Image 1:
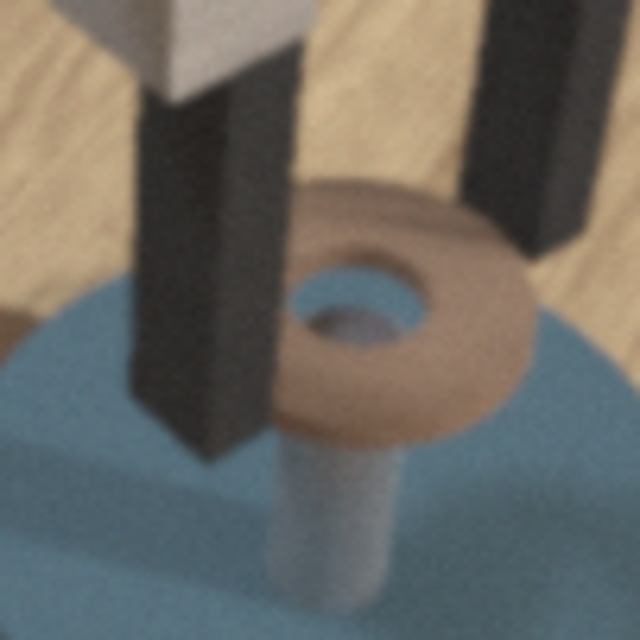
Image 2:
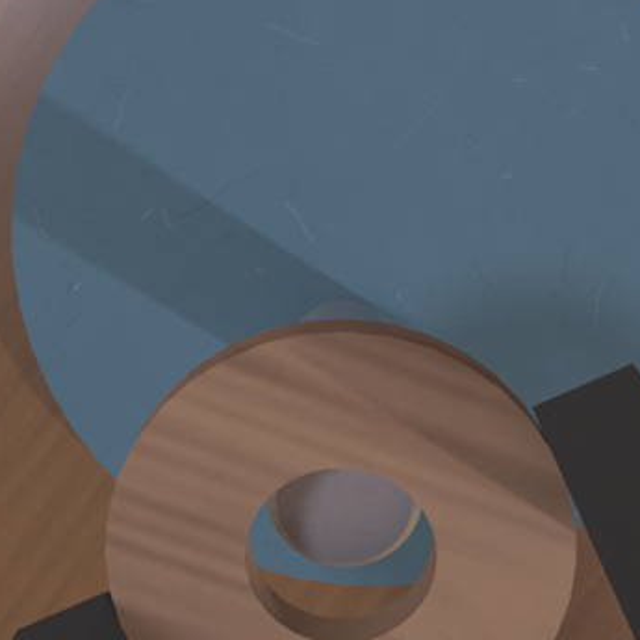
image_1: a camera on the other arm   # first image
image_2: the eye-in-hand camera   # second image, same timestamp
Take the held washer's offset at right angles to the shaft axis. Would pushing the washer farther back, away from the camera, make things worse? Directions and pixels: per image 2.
Yes
